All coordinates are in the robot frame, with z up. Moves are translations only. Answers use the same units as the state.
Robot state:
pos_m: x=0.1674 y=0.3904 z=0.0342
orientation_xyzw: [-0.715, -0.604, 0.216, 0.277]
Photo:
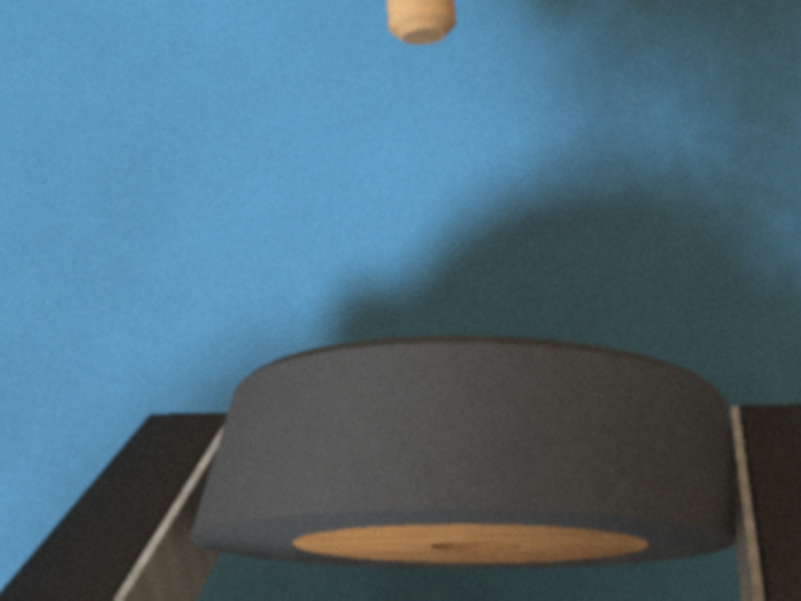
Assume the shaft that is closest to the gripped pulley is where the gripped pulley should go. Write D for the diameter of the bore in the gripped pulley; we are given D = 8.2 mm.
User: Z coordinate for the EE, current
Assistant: 0.0342
